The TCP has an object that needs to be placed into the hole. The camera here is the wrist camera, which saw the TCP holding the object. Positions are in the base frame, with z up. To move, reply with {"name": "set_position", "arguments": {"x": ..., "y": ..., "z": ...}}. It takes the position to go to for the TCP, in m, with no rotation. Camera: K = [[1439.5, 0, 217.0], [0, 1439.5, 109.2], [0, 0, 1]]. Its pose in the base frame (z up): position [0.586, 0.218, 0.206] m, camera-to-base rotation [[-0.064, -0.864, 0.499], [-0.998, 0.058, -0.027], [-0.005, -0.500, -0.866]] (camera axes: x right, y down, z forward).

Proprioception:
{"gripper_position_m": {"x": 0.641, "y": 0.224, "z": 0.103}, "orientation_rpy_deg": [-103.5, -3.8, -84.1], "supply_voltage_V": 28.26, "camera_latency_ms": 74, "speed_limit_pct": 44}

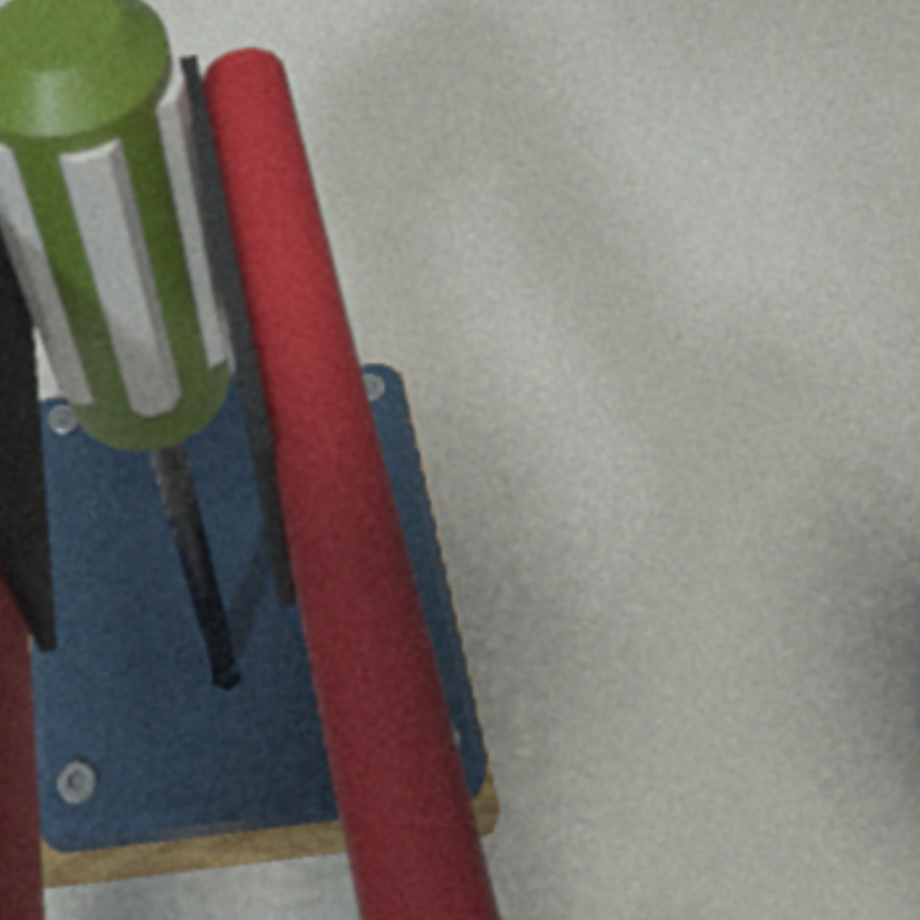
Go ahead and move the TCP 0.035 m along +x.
{"name": "set_position", "arguments": {"x": 0.676, "y": 0.224, "z": 0.103}}

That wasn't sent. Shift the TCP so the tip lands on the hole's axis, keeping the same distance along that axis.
{"name": "set_position", "arguments": {"x": 0.640, "y": 0.224, "z": 0.103}}
